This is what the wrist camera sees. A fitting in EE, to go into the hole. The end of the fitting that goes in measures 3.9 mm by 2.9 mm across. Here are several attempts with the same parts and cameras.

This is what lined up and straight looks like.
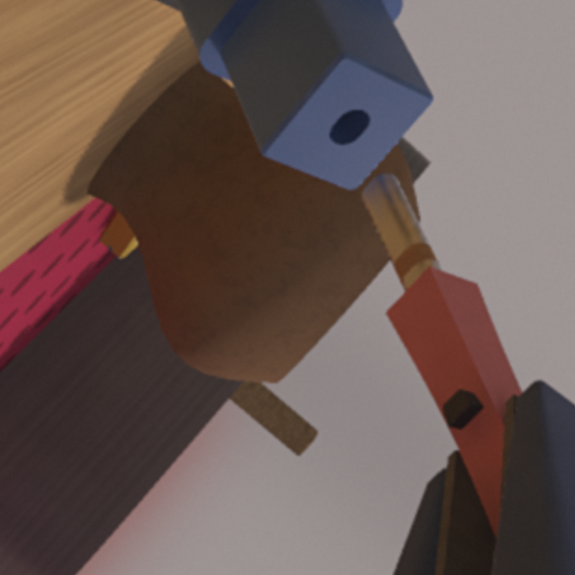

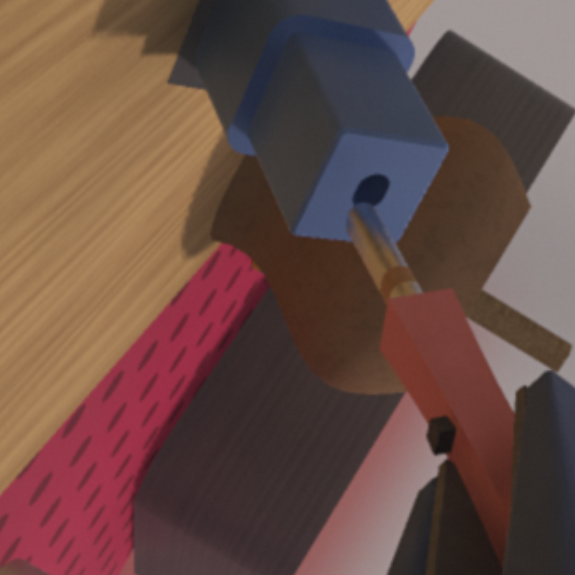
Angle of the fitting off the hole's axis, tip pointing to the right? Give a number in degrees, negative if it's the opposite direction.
-2.0
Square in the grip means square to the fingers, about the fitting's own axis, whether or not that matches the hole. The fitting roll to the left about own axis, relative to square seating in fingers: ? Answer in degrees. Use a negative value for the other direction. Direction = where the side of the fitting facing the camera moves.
31.4
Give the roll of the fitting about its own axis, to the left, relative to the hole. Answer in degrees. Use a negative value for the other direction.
16.8
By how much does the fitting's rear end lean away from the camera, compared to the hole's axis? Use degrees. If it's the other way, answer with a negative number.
-2.2
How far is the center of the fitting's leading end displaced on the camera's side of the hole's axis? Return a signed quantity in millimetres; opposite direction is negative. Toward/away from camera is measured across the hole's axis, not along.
1.9
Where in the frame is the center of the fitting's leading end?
x=360, y=218
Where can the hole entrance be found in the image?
x=370, y=191
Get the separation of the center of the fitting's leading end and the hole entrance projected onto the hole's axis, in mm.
4.2 mm

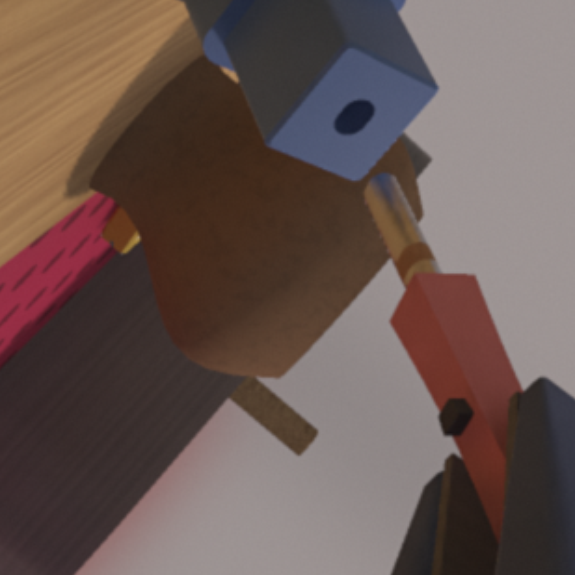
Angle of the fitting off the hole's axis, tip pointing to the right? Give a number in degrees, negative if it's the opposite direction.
0.0
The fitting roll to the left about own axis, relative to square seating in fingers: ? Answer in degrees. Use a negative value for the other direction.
18.5
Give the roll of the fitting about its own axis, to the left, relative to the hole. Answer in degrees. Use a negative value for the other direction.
18.5
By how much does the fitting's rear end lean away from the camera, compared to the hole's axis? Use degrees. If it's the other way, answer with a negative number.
0.0
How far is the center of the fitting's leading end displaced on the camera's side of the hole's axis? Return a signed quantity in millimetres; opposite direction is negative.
-1.0
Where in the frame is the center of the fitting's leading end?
x=379, y=188
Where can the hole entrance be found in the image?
x=354, y=117
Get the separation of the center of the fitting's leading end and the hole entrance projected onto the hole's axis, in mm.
8.5 mm

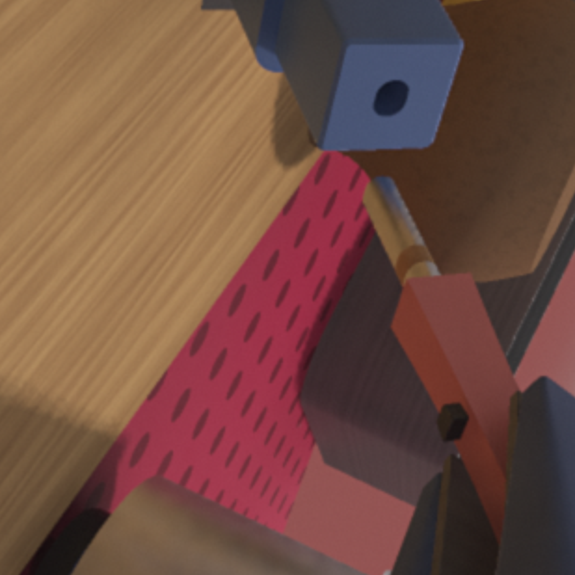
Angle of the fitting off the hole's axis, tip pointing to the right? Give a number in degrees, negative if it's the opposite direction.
-0.2
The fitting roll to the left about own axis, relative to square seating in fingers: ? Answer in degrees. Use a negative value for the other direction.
26.9
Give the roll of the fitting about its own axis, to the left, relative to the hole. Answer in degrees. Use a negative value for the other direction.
0.0
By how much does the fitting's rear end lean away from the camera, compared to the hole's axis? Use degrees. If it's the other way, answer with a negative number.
-0.4
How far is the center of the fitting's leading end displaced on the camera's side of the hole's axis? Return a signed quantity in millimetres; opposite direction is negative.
-0.5
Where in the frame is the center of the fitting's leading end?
x=378, y=191
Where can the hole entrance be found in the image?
x=391, y=98
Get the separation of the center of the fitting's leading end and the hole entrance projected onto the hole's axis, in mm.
9.5 mm

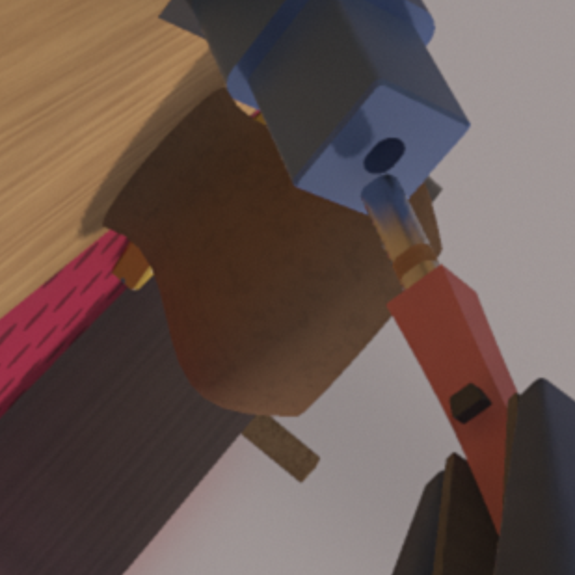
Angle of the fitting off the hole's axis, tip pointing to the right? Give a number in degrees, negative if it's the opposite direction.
0.8
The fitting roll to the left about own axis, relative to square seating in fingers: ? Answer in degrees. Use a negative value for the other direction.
-14.6
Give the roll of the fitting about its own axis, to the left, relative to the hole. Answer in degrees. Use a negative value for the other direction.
-14.6
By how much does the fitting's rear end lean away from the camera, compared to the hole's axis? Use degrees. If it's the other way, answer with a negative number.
0.9
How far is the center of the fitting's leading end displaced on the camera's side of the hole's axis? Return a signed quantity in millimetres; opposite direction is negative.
-1.5
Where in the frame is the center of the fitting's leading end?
x=379, y=188
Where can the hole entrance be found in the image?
x=384, y=156
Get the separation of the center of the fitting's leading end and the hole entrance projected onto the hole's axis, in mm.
1.9 mm
